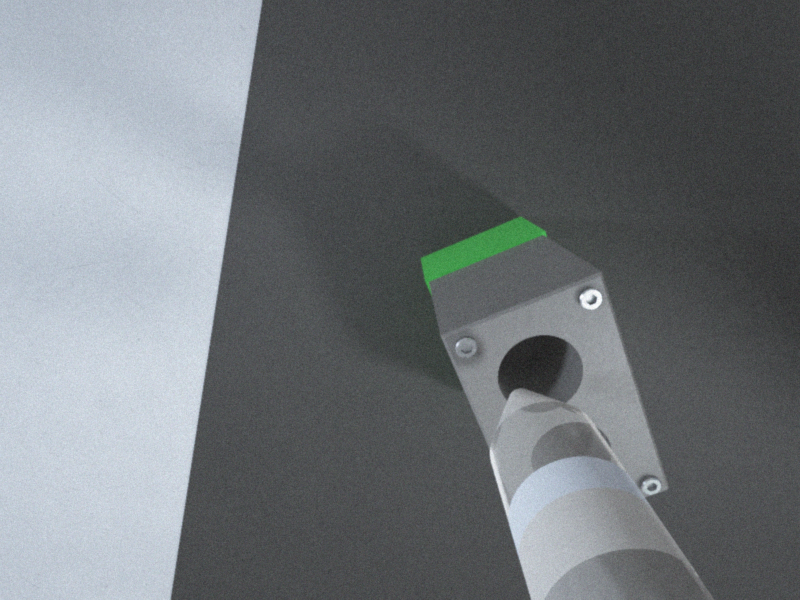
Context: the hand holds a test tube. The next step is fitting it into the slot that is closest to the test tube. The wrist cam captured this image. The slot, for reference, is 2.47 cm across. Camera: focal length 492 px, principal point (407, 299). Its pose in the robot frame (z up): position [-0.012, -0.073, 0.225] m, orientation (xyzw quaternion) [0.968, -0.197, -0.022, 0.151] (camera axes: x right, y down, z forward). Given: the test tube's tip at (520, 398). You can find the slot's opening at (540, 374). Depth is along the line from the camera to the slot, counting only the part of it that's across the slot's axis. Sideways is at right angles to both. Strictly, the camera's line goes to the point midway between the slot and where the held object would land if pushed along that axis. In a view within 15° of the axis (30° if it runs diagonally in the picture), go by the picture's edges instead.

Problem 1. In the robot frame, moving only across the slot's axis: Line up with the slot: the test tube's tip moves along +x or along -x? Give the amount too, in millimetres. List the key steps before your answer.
Move right ≈ 7.9 mm, along [0.99, 0.12, 0.00]
Move to the far side ≈ 4.9 mm, along [0.12, -0.99, 0.00]
x: 7.9 × 0.99 + 4.9 × 0.12 = 8.4 mm
Final answer: +x, 8.4 mm
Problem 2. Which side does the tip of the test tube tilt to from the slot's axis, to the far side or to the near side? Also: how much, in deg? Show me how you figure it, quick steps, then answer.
If it were straight, the test tube would be seen about 32° from end-on
It's seen about 33° from end-on
Its rear end leans 33 - 32 = 1° to the far side, so its tip points to the near side
Final answer: near side, 1°
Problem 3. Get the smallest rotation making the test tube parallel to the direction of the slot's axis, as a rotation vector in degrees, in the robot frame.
[-2, 0, 0]
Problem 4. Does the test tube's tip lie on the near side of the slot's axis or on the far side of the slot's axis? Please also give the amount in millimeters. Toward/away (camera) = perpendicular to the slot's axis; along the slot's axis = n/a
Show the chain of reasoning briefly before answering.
Tip at (520, 398), slot at (540, 374)
Gap along the axis ≈ 14.4 mm
Pushed straight in, it lands at (508, 373)
Its miss has a component of 15.2 px to the near side
Scale that way ≈ 3.11 px/mm
Offset = 15.2 / 3.11 = 4.9 mm
Final answer: near side, 4.9 mm
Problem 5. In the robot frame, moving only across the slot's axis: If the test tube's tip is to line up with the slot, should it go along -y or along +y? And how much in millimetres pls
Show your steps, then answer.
Move right ≈ 7.9 mm, along [0.99, 0.12, 0.00]
Move to the far side ≈ 4.9 mm, along [0.12, -0.99, 0.00]
y: 7.9 × 0.12 + 4.9 × -0.99 = -3.9 mm
Final answer: -y, 3.9 mm
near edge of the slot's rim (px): (522, 340)
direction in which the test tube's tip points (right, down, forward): [-0.03, -0.32, 0.95]
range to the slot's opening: 14.9 cm
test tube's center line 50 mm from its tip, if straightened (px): (592, 549)
